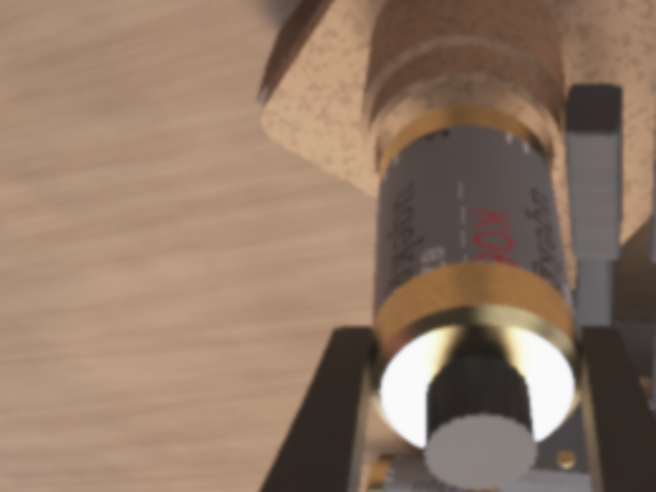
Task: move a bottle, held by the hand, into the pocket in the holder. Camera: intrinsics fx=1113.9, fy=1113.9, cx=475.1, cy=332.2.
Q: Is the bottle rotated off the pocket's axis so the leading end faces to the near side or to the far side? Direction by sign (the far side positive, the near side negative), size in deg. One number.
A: 1
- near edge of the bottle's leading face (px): [465, 108]
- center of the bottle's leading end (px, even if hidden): [464, 174]
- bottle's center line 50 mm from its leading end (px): [475, 354]
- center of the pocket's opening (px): [464, 160]
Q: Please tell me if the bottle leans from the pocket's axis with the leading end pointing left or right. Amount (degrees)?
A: left, 2°
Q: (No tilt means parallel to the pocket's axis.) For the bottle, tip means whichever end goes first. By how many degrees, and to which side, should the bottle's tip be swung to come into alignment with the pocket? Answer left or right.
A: 2 degrees, right
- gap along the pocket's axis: 9 mm
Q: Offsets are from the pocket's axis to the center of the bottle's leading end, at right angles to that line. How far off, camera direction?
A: 3 mm too close to the camera.
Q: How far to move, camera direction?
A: 3 mm away from the camera.
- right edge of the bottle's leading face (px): [539, 173]
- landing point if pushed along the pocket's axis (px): [465, 147]
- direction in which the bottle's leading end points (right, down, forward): [-0.04, -0.68, 0.74]
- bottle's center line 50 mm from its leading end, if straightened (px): [462, 357]
